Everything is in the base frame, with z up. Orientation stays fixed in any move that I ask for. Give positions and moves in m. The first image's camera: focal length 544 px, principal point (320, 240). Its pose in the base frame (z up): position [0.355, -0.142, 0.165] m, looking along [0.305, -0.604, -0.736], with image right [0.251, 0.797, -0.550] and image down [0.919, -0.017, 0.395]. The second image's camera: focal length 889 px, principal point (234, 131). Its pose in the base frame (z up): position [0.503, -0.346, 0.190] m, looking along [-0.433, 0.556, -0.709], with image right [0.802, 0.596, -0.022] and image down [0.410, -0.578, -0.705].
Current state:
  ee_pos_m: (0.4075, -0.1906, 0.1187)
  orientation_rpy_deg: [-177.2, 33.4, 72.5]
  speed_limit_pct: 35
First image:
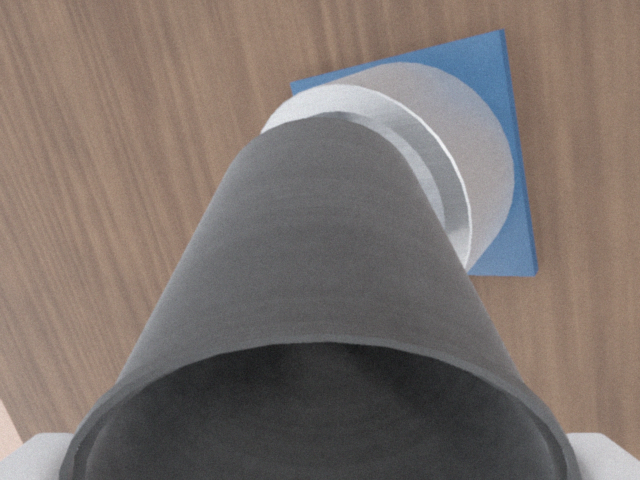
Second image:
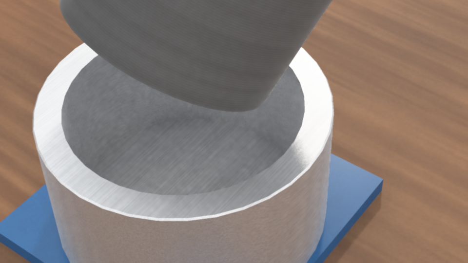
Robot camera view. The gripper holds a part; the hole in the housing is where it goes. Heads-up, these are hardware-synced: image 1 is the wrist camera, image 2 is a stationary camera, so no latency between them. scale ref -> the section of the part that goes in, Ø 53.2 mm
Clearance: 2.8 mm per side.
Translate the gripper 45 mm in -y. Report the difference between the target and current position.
(0.0000, -0.0450, 0.0000)
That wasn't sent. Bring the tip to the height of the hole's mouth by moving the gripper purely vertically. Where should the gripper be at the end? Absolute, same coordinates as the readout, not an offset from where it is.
(0.4075, -0.1906, 0.1039)
